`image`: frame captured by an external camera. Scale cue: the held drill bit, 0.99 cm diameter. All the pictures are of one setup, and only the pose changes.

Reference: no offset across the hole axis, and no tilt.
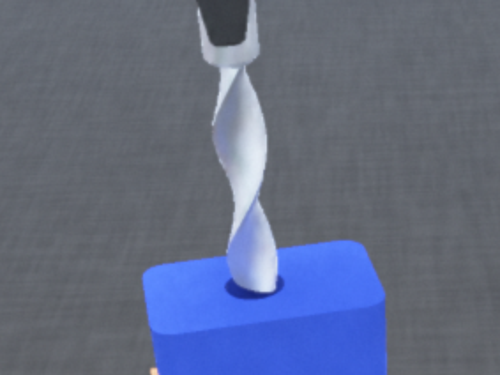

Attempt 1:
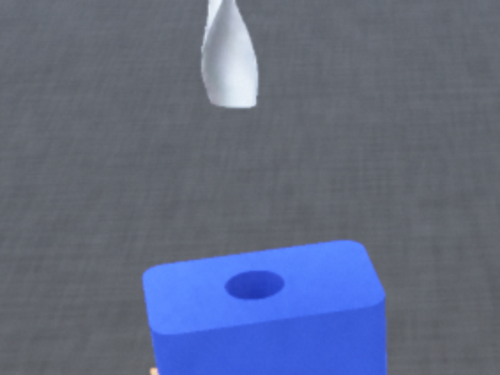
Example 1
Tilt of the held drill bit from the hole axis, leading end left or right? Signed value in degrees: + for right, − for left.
0.7
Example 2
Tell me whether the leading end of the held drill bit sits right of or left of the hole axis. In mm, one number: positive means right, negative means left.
0
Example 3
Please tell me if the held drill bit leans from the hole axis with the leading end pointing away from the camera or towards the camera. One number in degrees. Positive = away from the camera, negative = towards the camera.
-8.0

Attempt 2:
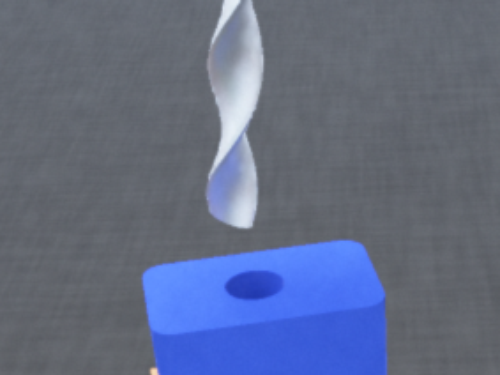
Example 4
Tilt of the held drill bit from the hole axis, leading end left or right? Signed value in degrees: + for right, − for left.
-7.2
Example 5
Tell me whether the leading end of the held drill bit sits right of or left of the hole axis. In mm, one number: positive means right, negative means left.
-3
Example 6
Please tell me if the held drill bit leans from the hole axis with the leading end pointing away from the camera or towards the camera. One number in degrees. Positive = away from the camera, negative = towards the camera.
3.6

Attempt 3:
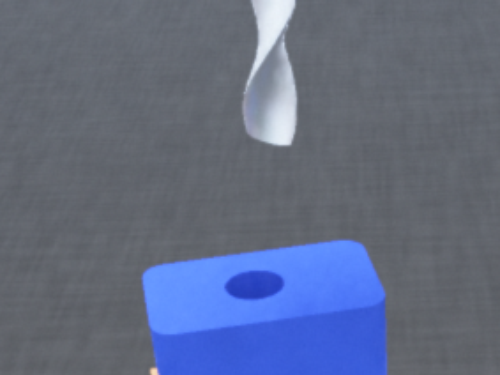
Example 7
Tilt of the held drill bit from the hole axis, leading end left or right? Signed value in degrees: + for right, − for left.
-5.9
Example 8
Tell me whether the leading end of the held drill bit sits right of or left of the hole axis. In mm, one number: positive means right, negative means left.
5
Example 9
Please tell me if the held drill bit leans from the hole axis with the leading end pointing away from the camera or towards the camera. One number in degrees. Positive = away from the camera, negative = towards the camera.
-1.4

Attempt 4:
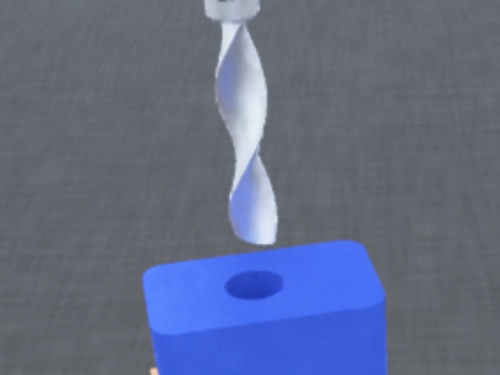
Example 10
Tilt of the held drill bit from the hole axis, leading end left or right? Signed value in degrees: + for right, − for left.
0.0
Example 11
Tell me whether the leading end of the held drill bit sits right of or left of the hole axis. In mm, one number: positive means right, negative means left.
1
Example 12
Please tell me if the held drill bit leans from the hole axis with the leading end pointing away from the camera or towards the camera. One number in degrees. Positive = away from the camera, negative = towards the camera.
0.0

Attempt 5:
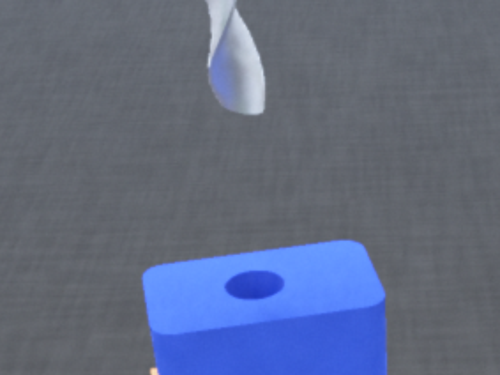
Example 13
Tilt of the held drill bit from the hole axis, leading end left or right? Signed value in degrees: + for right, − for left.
5.4
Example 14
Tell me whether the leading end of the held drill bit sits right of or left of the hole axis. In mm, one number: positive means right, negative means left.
1
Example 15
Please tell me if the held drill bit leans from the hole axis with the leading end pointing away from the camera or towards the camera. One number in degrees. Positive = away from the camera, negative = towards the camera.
11.3

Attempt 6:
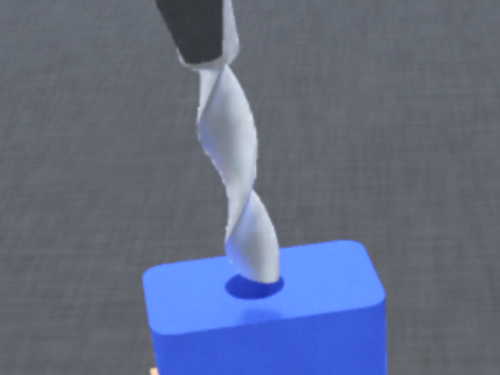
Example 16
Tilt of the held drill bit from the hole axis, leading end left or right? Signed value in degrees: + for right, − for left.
5.2
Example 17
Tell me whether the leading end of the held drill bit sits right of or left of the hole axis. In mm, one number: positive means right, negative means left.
1
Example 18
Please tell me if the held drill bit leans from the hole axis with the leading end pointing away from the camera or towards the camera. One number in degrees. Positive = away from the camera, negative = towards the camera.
10.8

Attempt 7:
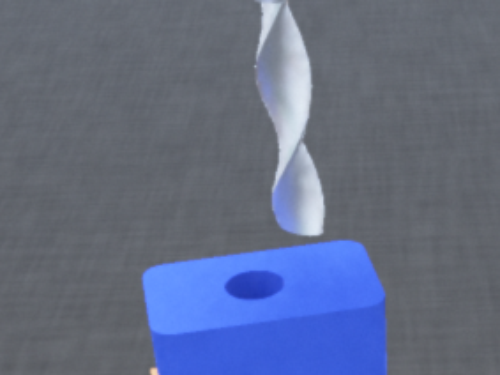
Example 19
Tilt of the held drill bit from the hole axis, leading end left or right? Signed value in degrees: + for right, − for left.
2.3
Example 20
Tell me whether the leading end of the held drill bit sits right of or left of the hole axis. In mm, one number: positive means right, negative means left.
10
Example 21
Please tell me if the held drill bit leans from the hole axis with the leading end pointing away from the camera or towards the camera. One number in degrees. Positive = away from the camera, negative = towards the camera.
2.8
